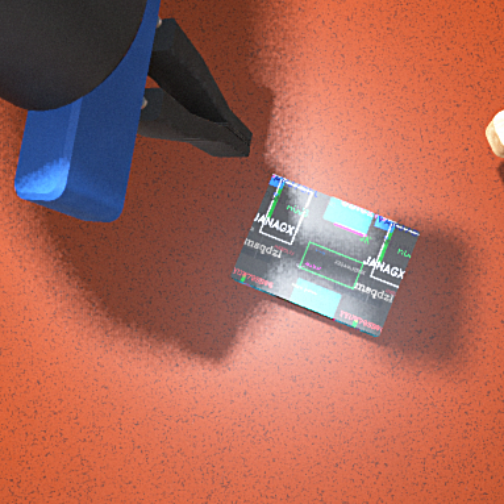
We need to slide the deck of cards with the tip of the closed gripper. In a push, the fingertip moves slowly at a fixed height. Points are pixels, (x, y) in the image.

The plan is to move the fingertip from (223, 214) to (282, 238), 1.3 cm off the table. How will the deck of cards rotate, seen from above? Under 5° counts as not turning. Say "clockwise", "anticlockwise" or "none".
none
